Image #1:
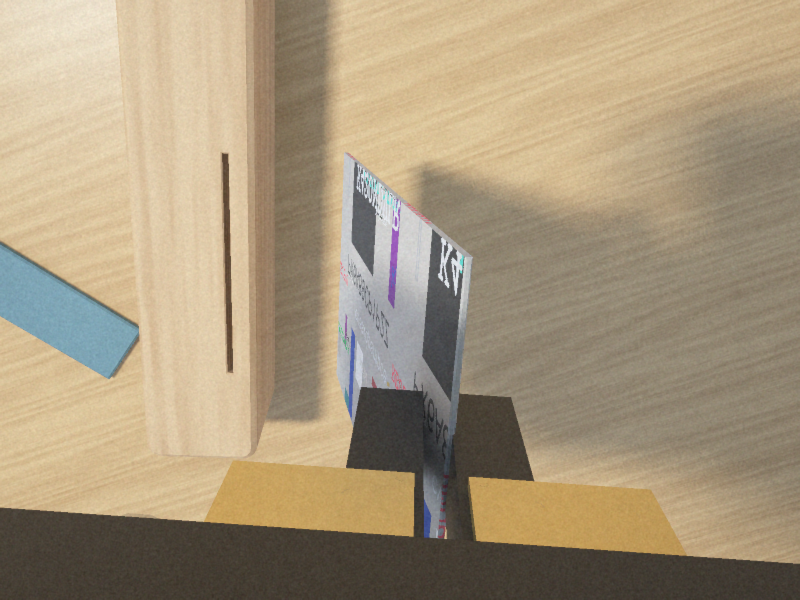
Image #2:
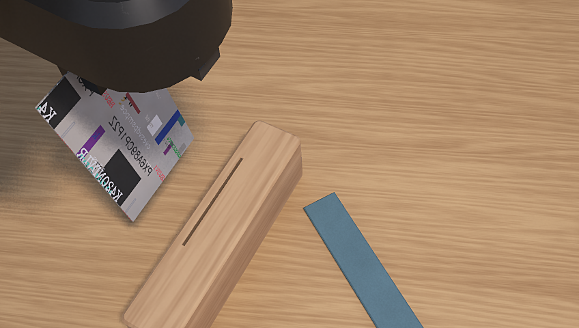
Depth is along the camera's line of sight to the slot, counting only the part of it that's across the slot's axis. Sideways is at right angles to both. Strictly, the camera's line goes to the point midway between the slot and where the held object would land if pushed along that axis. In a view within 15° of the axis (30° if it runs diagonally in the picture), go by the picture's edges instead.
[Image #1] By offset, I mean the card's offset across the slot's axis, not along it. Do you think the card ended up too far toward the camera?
Yes
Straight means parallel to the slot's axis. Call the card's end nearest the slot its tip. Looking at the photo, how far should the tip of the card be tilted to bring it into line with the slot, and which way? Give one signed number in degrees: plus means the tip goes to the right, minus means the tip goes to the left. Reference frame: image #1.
10°
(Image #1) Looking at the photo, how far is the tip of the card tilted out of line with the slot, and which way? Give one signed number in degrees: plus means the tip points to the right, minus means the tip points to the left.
-10°
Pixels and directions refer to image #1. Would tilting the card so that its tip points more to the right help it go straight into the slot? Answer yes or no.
yes
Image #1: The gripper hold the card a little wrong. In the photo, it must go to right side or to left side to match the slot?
Left side
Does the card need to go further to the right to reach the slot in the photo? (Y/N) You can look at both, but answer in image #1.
N
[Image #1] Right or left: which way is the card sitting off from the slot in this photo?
right
